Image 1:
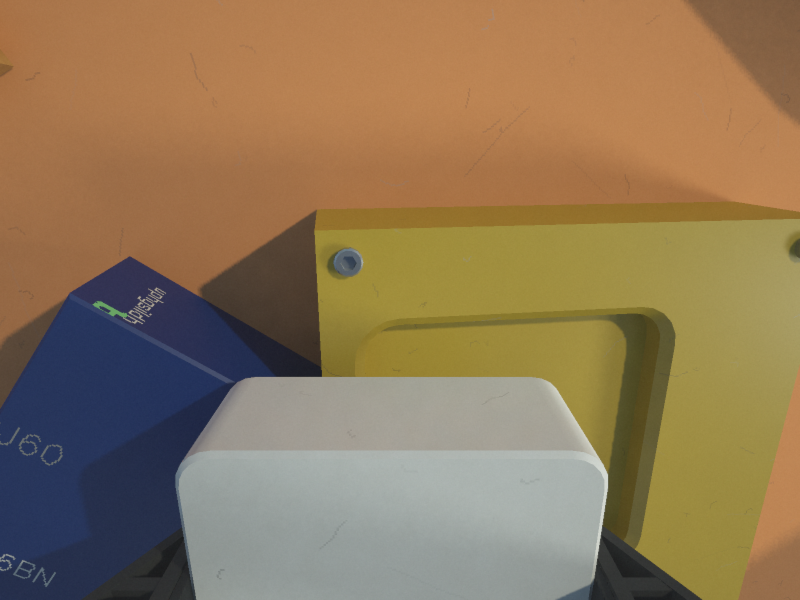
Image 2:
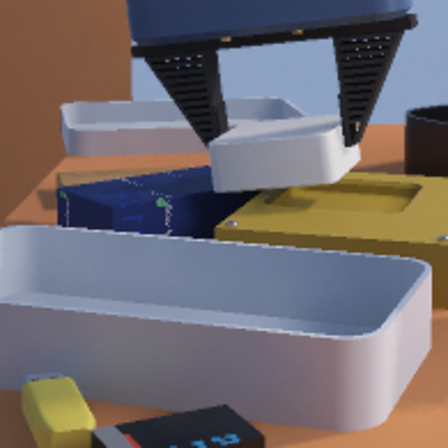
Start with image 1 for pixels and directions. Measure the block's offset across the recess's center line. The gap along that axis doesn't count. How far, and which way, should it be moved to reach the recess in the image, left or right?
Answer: 26.0 mm right
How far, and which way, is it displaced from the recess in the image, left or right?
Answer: 26.0 mm left
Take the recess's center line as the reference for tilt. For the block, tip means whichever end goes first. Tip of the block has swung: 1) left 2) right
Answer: 2
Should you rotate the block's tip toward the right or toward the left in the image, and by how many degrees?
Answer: Toward the left, 8°
